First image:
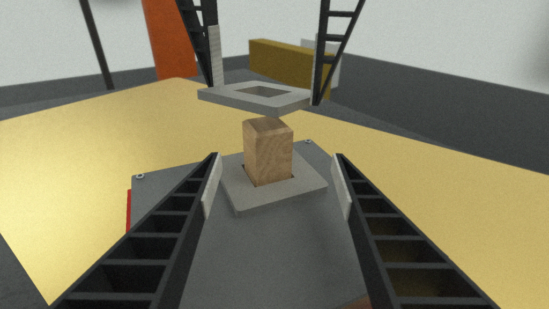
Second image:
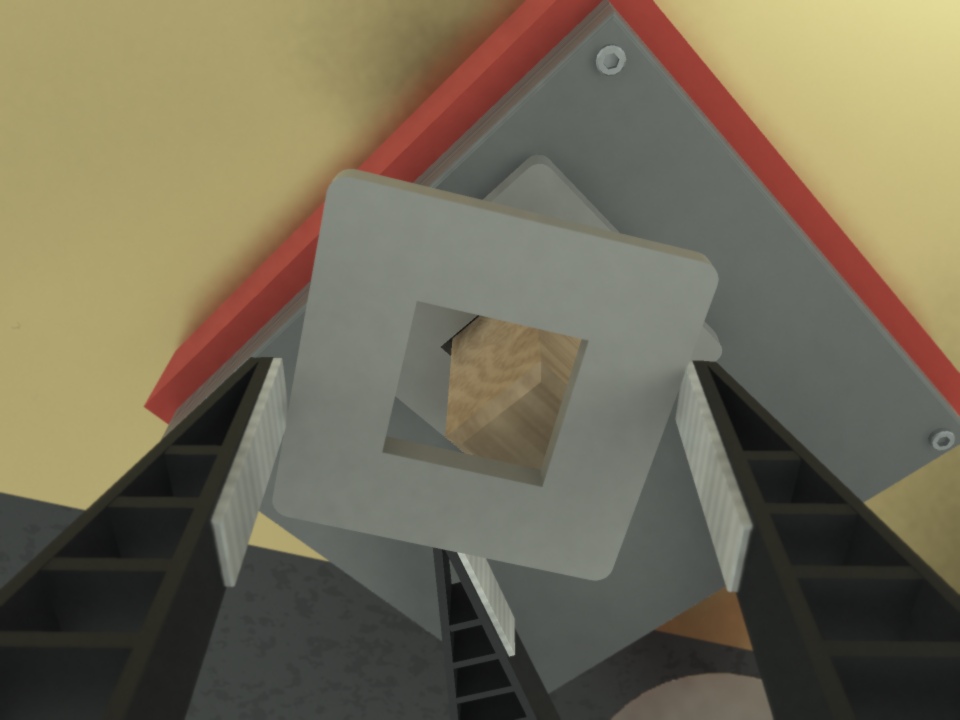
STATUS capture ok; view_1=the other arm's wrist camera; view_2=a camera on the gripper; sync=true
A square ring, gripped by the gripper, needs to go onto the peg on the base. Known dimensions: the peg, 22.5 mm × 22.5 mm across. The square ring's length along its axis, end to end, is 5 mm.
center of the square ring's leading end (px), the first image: (263, 99)
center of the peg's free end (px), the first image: (266, 123)
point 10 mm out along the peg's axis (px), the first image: (266, 106)
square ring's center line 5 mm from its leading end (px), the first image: (263, 91)
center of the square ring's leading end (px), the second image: (482, 383)
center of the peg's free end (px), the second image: (536, 445)
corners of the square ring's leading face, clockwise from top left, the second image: (336, 164), (715, 255), (603, 564), (276, 495)
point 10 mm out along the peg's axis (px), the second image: (539, 482)
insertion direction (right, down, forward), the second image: [0.02, -0.53, 0.85]
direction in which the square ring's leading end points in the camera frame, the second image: [0.01, -0.41, 0.91]
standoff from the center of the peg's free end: 7 mm
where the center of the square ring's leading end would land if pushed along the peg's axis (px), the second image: (483, 360)
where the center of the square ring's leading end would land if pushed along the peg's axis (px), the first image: (263, 110)

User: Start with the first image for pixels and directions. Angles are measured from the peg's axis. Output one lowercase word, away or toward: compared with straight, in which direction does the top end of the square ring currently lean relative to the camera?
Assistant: away

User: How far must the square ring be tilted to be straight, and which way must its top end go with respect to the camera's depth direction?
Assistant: 7 degrees, top end toward the camera

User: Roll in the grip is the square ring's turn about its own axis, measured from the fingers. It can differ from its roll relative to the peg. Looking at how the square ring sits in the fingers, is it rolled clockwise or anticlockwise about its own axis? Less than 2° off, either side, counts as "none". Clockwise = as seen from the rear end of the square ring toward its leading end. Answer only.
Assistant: clockwise

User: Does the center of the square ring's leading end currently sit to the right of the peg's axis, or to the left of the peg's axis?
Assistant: left

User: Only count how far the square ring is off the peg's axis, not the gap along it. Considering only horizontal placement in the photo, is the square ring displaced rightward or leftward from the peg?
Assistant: It's displaced leftward.

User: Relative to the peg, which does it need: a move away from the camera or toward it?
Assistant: toward

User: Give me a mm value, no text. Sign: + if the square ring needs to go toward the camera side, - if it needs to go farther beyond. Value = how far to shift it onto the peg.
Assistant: 19

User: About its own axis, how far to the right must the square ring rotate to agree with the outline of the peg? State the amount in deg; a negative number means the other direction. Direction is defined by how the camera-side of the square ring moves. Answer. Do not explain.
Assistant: -32
